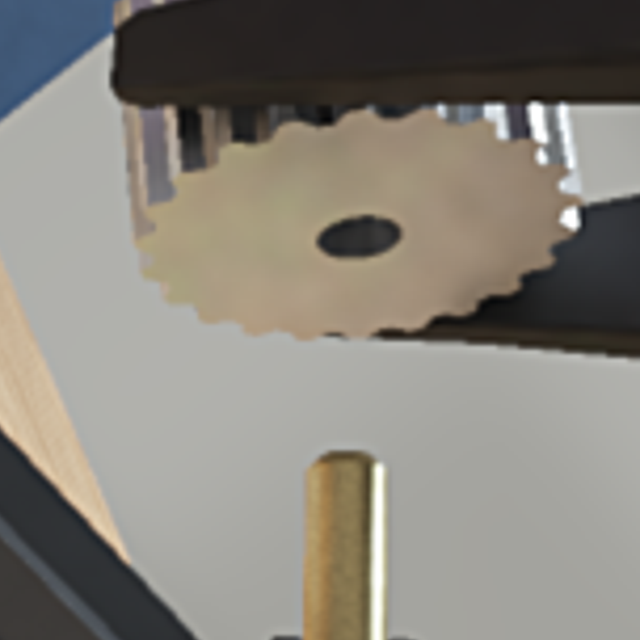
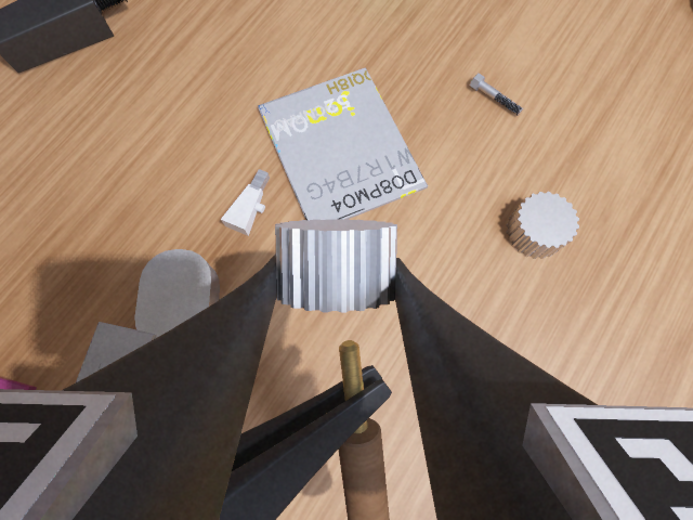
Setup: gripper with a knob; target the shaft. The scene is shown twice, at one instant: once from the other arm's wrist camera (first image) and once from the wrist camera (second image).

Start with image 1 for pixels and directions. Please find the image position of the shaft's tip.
(347, 455)
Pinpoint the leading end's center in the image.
(359, 238)
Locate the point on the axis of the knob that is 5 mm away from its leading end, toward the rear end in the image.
(350, 169)
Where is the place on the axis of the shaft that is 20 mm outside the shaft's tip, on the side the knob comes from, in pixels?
(351, 158)
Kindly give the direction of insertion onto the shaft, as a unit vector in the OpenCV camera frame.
[-0.01, 0.99, -0.15]
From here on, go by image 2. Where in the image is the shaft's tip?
(348, 343)
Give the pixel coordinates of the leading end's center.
(336, 295)
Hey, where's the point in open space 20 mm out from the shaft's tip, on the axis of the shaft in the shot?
(340, 270)
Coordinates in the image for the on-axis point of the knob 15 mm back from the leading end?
(336, 234)
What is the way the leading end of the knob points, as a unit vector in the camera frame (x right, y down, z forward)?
[0.00, 0.99, 0.17]
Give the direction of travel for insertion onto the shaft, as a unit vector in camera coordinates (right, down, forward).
[0.10, 0.94, 0.33]
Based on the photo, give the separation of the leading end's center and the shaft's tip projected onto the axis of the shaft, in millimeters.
13.9 mm
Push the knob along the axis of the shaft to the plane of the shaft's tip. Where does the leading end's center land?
(342, 346)
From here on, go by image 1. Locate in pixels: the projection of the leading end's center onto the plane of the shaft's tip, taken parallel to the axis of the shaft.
(356, 448)
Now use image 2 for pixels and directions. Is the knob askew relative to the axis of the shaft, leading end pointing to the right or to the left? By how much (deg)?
Left, 6.5°
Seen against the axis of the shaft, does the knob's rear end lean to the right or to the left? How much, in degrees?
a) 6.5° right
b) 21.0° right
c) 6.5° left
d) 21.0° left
a
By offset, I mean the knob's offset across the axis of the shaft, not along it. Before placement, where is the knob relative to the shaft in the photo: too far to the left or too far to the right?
It's too far to the left.
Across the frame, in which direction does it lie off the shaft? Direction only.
left
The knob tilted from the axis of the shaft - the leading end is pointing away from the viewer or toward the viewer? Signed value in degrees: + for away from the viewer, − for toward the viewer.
-8.9
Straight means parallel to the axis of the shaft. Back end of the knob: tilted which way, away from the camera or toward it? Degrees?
Away from the camera, 8.9°
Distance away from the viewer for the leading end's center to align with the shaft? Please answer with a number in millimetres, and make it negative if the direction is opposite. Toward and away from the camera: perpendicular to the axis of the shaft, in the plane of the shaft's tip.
1.0
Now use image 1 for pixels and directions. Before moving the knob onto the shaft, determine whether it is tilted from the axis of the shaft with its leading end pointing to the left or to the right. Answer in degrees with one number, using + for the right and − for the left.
7.1
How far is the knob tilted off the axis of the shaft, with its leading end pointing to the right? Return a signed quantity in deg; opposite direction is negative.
7.1
